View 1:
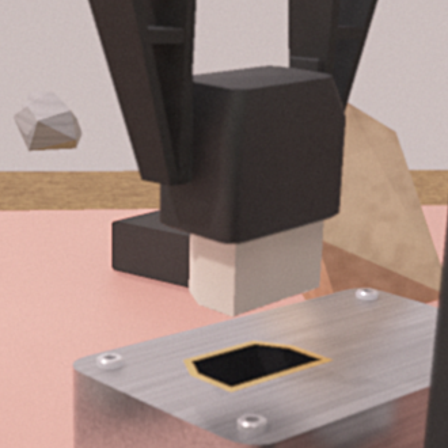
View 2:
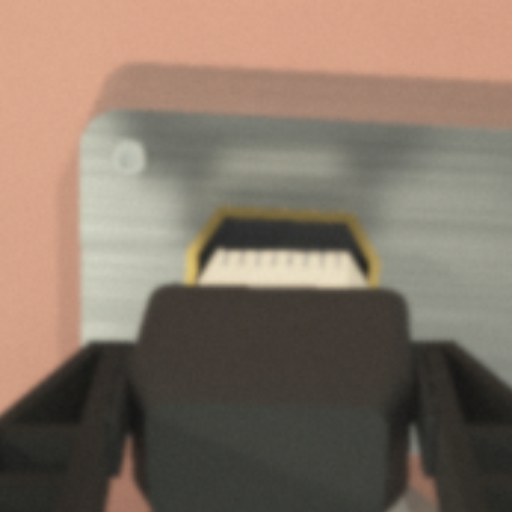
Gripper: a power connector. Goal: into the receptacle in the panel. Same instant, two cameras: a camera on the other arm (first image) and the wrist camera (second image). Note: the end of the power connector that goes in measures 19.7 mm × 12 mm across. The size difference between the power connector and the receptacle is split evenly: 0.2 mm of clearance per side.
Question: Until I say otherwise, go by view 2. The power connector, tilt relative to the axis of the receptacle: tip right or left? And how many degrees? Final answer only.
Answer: 2.7 deg right
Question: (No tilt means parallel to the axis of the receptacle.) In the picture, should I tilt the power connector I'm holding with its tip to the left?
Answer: Yes
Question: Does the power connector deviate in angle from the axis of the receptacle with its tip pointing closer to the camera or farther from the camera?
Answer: Closer
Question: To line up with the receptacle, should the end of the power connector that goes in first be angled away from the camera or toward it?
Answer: away
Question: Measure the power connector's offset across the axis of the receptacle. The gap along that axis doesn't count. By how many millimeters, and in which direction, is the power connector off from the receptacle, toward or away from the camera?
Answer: 1 mm toward the camera
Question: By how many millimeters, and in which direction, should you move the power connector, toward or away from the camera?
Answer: 1 mm away from the camera
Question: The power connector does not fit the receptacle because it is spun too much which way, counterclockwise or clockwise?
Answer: counterclockwise
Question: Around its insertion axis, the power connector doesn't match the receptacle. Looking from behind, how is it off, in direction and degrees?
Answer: Counter-clockwise by 3.1°
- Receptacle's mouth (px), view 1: (250, 362)
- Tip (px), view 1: (248, 292)
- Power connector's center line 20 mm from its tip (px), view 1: (253, 164)
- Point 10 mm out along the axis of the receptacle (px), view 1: (253, 301)
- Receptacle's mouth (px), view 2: (282, 269)
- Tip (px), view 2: (282, 301)
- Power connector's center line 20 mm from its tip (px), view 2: (273, 394)
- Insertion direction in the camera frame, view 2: [0.01, -0.47, 0.88]
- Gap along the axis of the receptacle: 11 mm
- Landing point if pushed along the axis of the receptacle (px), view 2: (282, 260)
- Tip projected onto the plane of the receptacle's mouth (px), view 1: (245, 360)
